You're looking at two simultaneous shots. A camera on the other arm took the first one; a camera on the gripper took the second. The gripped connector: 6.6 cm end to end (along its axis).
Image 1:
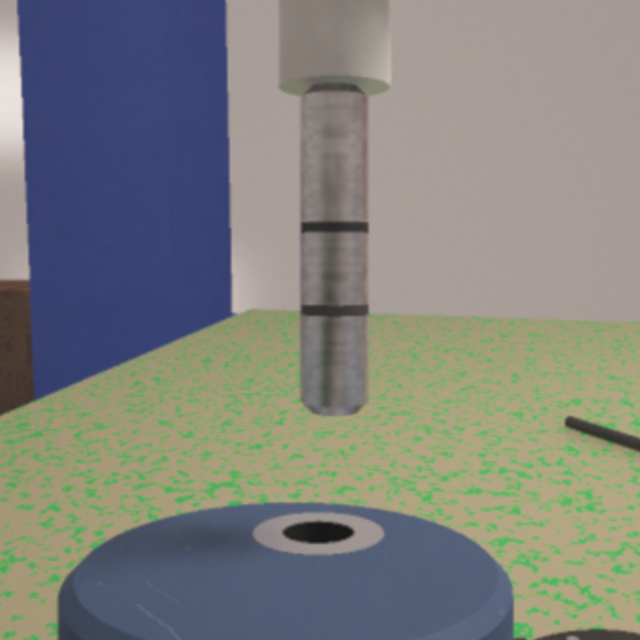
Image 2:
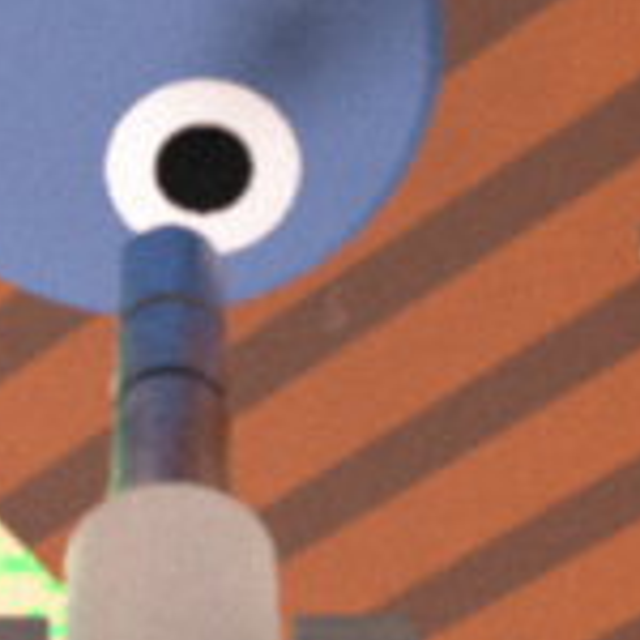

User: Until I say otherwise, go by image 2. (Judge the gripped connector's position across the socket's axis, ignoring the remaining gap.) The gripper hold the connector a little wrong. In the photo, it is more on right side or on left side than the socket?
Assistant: Left side
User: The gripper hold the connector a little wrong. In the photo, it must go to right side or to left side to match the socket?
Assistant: Right side
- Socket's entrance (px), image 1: [318, 532]
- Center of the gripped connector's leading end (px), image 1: [334, 411]
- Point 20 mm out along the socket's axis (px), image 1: [318, 320]
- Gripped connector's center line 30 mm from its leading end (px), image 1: [334, 87]
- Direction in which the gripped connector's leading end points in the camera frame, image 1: [0.00, 1.00, 0.00]
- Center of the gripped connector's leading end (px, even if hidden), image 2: [170, 260]
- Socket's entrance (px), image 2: [203, 169]
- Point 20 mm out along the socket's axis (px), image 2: [207, 334]
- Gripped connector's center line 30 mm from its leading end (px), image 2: [170, 567]
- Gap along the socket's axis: 12 mm
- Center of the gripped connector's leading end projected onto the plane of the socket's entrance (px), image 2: [170, 169]
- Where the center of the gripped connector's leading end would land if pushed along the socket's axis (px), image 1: [334, 537]
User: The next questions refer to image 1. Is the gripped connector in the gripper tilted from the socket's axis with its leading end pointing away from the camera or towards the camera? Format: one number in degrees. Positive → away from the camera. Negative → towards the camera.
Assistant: 0.0
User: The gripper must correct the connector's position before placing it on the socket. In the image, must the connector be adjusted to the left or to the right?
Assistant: To the left
